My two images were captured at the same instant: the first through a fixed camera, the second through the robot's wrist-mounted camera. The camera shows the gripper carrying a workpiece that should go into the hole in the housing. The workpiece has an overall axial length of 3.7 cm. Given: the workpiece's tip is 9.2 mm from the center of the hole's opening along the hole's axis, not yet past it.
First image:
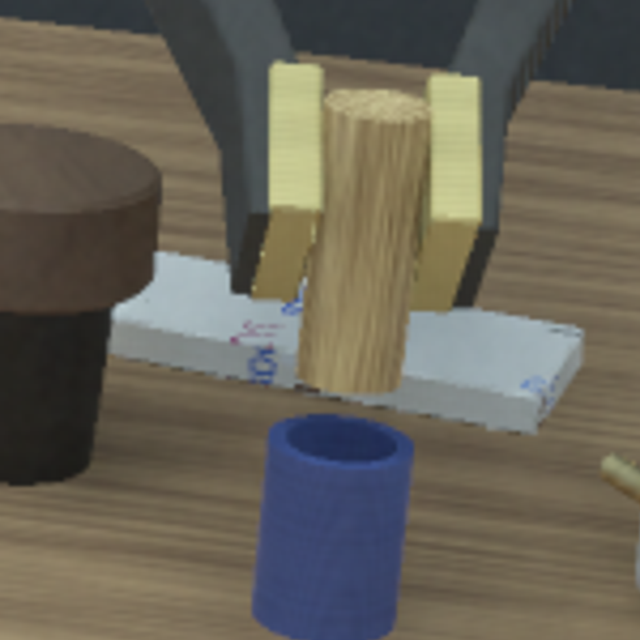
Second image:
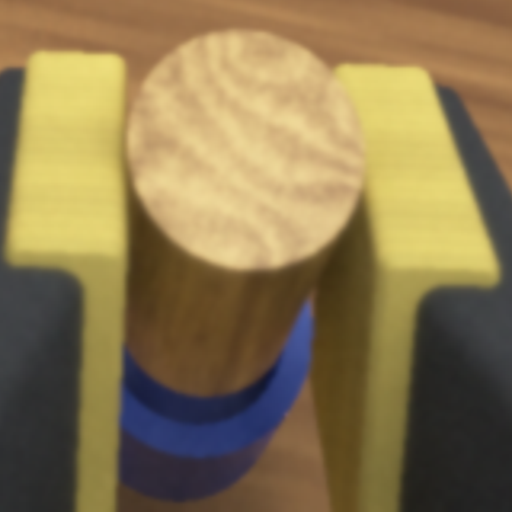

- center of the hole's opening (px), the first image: (341, 441)
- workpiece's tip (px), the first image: (348, 376)
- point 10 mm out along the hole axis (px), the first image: (348, 370)
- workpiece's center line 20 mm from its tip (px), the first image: (364, 232)
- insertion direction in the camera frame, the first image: [-0.07, 0.94, 0.33]
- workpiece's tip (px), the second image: (202, 297)
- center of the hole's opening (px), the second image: (194, 324)
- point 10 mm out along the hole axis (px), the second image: (203, 295)
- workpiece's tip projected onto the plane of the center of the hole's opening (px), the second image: (194, 324)
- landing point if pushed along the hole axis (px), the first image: (341, 441)
